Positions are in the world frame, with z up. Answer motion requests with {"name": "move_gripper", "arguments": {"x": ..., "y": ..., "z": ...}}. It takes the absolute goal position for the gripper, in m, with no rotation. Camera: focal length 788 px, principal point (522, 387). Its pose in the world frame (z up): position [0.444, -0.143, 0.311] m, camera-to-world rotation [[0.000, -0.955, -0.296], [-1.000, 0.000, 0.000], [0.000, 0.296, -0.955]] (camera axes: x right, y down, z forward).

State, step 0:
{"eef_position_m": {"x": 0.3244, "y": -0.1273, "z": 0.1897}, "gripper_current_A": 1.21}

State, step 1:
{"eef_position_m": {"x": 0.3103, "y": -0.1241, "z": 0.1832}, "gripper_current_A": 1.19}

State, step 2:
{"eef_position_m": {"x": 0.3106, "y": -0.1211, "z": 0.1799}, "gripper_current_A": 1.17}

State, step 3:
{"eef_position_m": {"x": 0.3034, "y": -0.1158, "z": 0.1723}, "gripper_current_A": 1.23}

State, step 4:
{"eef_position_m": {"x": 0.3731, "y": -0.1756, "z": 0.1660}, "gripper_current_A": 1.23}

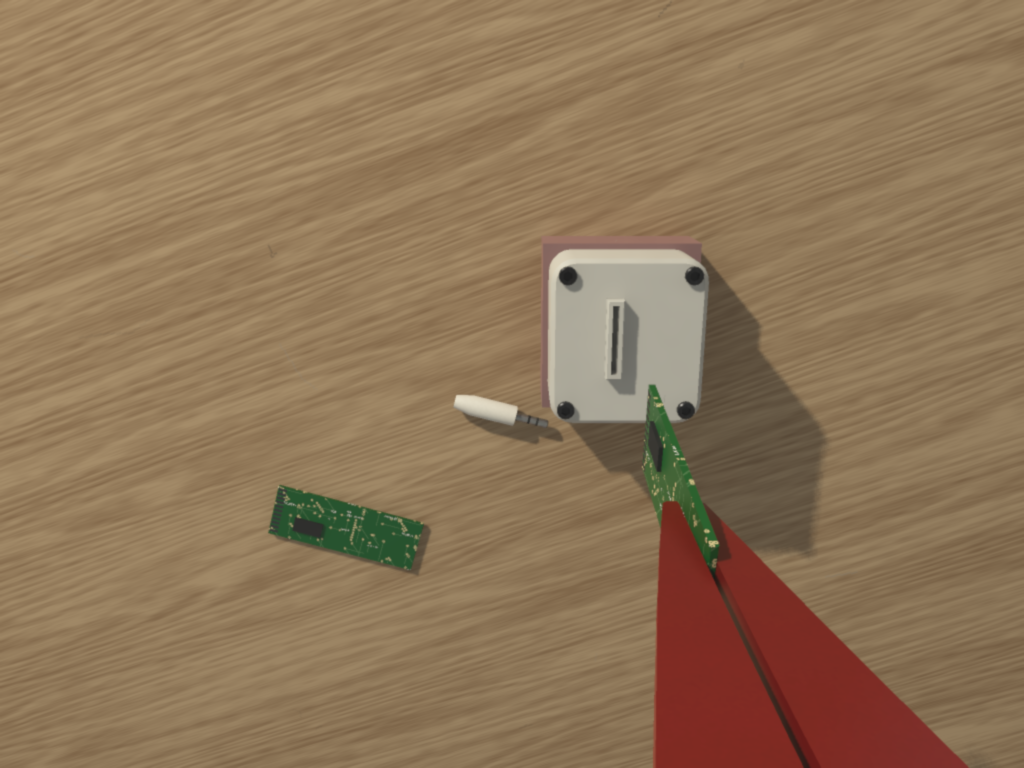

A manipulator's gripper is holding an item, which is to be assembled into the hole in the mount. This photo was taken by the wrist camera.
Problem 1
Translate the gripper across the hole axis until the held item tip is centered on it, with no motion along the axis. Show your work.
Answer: Now at {"x": 0.3731, "y": -0.1756, "z": 0.1660}
Move by {"x": 0.0037, "y": 0.0000, "z": 0.0000}
x: 0.3731 + 0.0037 = 0.3768
y: -0.1756 + 0.0000 = -0.1756
z: 0.1660 + 0.0000 = 0.1660
Answer: {"name": "move_gripper", "arguments": {"x": 0.3768, "y": -0.1756, "z": 0.1660}}
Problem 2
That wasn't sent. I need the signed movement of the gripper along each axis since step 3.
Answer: {"x": 0.0697, "y": -0.0598, "z": -0.0063}
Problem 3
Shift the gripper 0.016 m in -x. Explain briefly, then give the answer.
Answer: Now at {"x": 0.3731, "y": -0.1756, "z": 0.1660}
Move by {"x": -0.0160, "y": 0.0000, "z": 0.0000}
x: 0.3731 - 0.0160 = 0.3571
y: -0.1756 + 0.0000 = -0.1756
z: 0.1660 + 0.0000 = 0.1660
Answer: {"name": "move_gripper", "arguments": {"x": 0.3571, "y": -0.1756, "z": 0.1660}}
